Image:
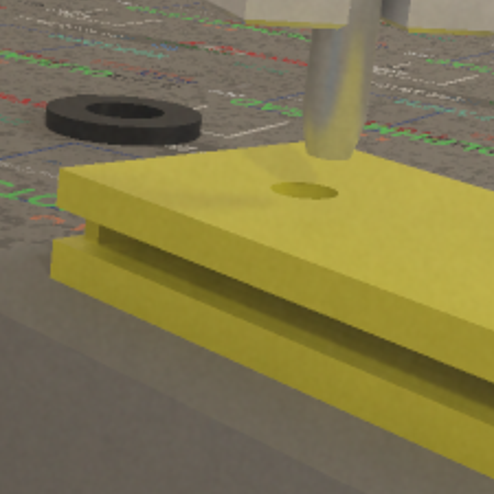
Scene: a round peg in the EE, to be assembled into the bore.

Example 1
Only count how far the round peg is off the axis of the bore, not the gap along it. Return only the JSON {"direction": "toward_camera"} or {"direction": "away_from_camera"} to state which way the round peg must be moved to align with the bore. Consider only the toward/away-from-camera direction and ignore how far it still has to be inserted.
{"direction": "away_from_camera"}

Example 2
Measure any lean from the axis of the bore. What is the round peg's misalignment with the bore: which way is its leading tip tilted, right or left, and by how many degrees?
Left, 2 degrees

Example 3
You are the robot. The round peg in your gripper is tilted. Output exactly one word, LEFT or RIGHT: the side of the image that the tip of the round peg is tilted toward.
LEFT

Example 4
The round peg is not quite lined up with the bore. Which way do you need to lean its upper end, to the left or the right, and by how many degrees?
To the left, 2°

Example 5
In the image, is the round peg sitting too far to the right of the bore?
Yes

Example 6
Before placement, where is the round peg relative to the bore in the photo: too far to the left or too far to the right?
It's too far to the right.
